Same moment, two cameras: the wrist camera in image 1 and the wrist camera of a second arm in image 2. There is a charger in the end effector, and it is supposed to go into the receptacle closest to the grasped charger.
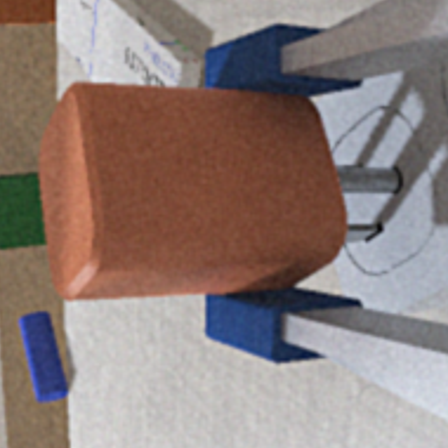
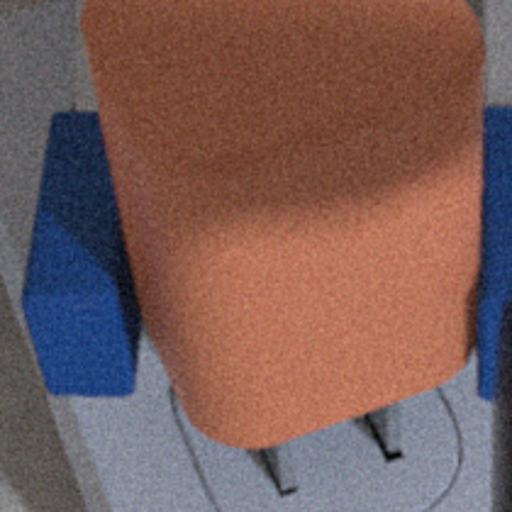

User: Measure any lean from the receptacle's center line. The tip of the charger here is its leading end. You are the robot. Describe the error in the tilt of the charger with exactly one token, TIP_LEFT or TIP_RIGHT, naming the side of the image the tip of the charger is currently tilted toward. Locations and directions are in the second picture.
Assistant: TIP_RIGHT
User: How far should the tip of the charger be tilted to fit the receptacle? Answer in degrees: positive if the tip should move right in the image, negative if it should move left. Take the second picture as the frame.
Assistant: -5°
